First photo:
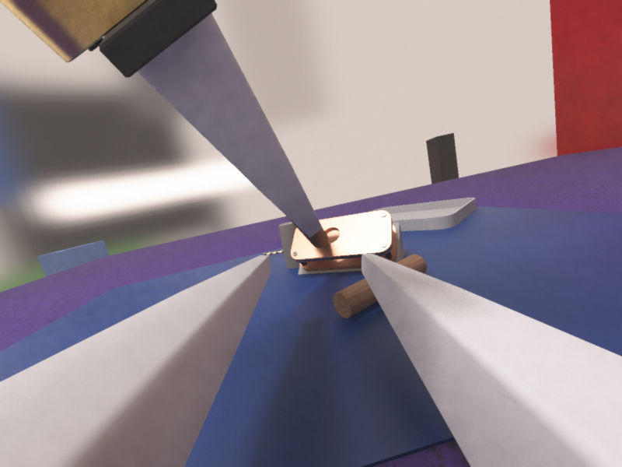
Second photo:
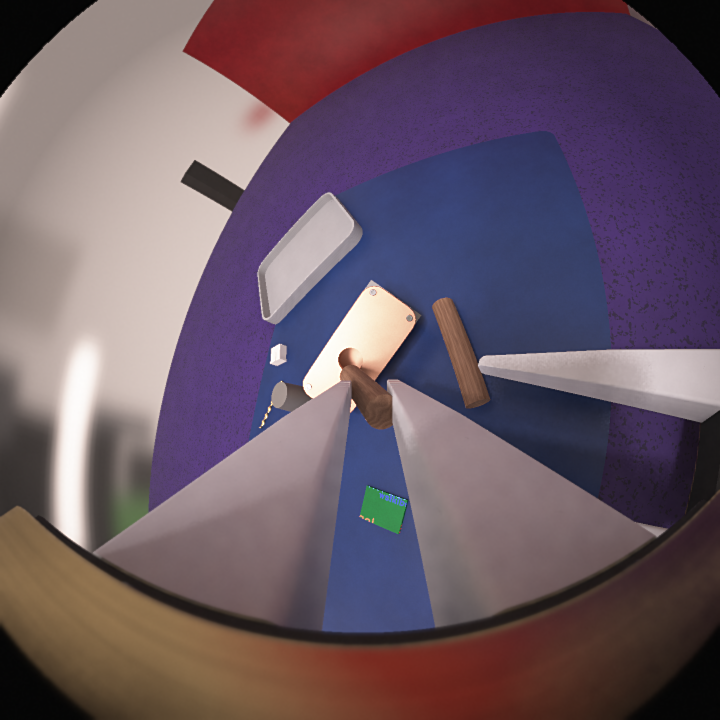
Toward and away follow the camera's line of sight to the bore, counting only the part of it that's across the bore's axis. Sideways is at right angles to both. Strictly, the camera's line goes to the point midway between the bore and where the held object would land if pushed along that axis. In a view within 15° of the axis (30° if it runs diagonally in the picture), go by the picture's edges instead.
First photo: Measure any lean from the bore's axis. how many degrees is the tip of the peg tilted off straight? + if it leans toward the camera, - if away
-16.8°

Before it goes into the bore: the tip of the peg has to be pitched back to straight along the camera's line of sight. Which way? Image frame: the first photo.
Toward the lens

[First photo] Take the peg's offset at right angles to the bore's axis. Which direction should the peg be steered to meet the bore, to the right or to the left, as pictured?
It should be steered to the right.

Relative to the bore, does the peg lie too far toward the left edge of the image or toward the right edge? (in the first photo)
It lies too far toward the left edge.
